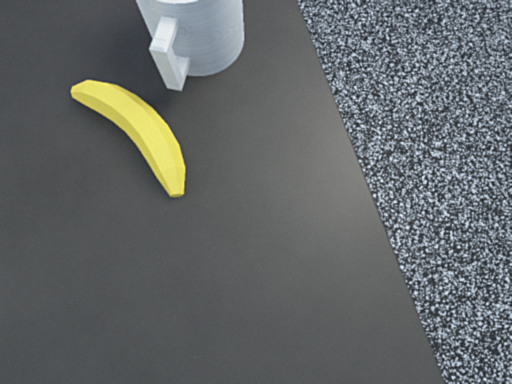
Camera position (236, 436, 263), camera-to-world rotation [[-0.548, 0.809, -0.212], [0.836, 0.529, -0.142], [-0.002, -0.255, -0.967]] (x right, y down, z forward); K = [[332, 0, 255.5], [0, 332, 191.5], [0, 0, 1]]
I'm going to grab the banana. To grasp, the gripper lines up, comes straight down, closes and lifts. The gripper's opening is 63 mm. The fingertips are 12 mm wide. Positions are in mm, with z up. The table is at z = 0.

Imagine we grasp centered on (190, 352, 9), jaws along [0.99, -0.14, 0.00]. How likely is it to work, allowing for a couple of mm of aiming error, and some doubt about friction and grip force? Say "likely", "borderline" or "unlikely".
unlikely
